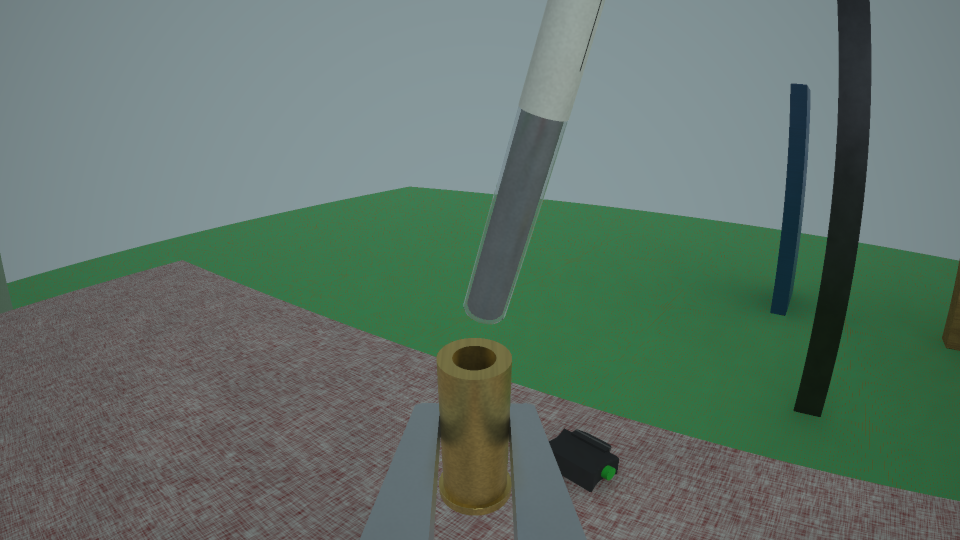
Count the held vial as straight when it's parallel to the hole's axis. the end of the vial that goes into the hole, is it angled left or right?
left
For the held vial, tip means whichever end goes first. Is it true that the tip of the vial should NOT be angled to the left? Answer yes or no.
yes
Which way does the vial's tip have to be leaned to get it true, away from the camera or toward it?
Toward
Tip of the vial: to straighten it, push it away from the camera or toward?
Toward
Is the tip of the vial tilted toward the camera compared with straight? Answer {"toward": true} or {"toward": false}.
{"toward": false}
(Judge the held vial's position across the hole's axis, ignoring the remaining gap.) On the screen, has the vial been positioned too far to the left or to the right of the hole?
It has been positioned too far to the right.
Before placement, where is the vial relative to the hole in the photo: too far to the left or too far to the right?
It's too far to the right.
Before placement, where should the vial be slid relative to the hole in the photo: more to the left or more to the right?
It should be slid more to the left.
